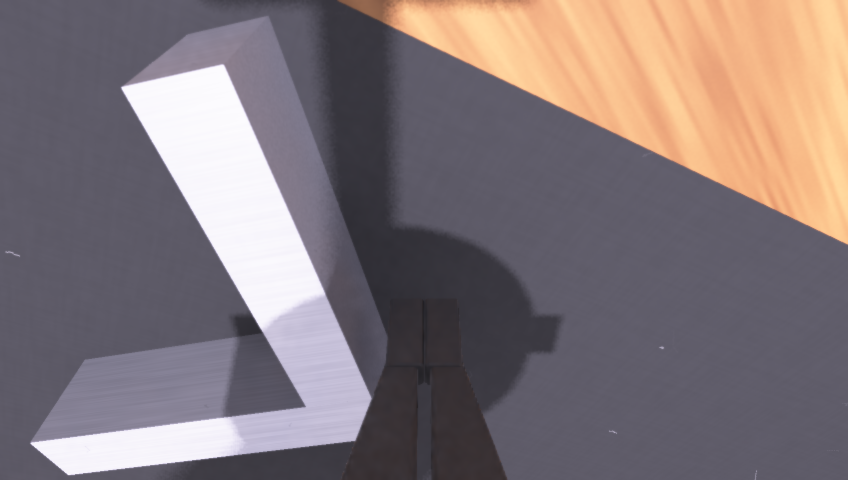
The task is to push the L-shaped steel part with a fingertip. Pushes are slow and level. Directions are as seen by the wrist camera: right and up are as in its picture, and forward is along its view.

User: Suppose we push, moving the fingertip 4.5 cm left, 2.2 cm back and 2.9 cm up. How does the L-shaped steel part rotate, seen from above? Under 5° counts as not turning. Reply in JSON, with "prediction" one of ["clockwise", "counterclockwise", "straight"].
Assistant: {"prediction": "counterclockwise"}
